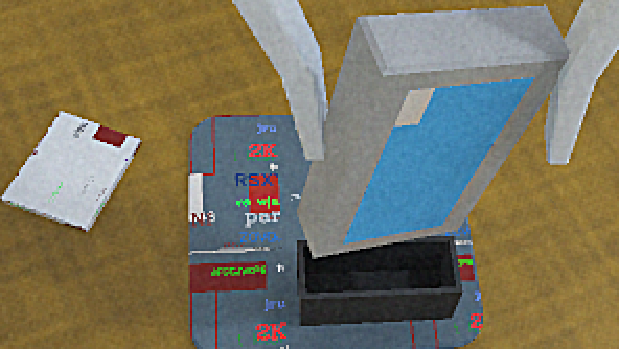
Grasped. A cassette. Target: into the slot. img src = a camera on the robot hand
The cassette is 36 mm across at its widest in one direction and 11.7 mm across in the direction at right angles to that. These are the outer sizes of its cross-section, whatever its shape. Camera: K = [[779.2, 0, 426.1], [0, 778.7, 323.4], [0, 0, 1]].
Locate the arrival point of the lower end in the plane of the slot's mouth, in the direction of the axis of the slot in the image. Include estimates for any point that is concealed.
(371, 267)

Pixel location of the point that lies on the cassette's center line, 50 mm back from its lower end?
(452, 74)

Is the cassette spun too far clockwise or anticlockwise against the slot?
anticlockwise

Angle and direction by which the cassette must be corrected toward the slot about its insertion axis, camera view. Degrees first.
15° clockwise

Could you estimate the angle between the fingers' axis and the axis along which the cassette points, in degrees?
20 degrees

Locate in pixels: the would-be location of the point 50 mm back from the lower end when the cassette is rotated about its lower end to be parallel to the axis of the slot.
(405, 70)

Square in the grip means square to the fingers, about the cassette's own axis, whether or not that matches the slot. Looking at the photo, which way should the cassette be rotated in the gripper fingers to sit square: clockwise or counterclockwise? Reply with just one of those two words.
clockwise

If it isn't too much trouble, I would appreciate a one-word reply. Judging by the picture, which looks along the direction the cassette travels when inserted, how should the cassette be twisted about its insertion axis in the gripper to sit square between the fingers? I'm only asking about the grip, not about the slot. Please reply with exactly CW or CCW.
CW

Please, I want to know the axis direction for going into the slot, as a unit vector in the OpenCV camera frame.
[-0.15, 0.41, 0.90]

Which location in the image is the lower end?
(378, 223)

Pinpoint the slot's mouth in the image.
(380, 266)

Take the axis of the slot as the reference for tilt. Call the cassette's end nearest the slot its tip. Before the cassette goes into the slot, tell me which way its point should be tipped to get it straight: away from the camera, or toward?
Away

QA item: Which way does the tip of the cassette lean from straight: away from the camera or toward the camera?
The tip leans 2° toward the camera.

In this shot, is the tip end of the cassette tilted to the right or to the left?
It's tilted to the left.

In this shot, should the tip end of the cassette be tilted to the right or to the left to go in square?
It should be tilted to the right.

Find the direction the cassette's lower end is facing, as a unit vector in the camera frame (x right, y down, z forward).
[-0.31, 0.41, 0.86]
